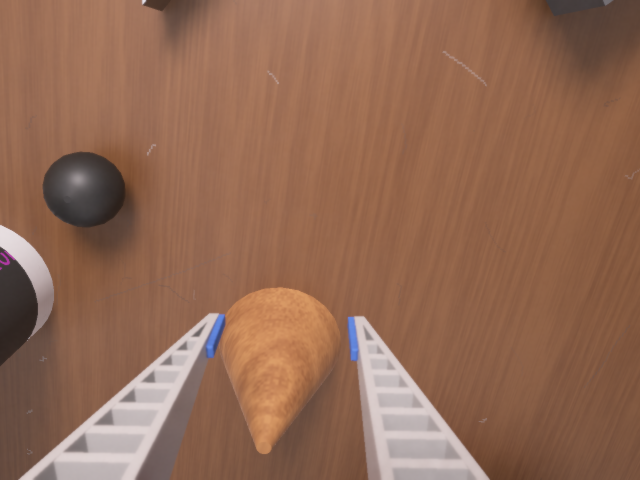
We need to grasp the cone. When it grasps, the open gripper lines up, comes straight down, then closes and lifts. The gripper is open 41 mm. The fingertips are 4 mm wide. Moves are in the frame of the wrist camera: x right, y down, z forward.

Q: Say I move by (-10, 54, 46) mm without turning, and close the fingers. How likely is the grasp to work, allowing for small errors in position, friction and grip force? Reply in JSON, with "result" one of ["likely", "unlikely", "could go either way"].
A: {"result": "unlikely"}
